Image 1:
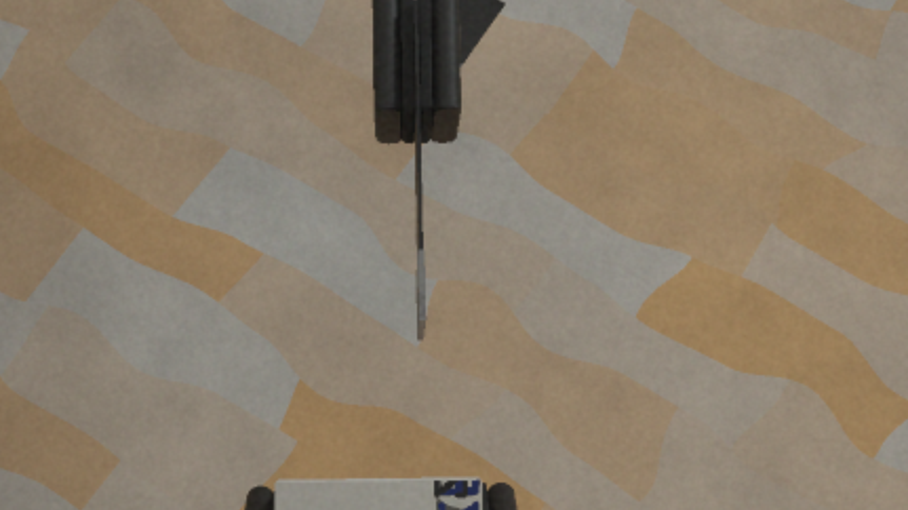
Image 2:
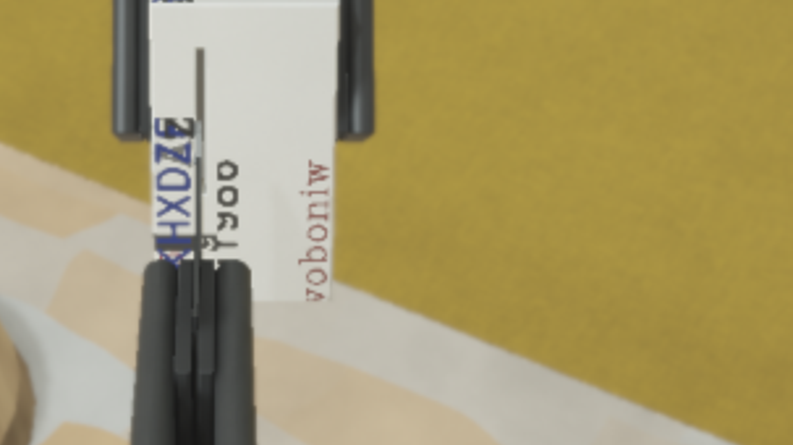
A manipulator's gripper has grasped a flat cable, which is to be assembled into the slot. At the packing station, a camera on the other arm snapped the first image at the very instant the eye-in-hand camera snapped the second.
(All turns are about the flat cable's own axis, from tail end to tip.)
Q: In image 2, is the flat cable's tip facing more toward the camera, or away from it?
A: Away
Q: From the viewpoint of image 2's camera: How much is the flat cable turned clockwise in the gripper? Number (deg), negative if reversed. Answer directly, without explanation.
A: 0
